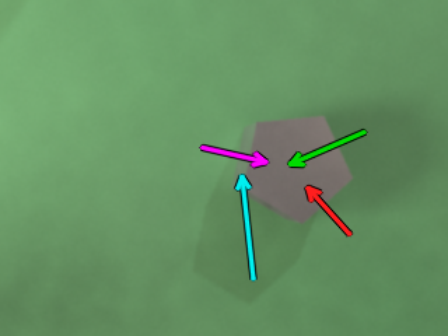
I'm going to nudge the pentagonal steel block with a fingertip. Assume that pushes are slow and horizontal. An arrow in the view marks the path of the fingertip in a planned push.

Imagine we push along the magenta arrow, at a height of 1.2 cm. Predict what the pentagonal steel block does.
It slides along with almost no turn.

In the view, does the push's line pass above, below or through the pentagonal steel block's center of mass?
Through it

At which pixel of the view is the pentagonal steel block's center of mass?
[287, 165]

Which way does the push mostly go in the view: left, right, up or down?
right
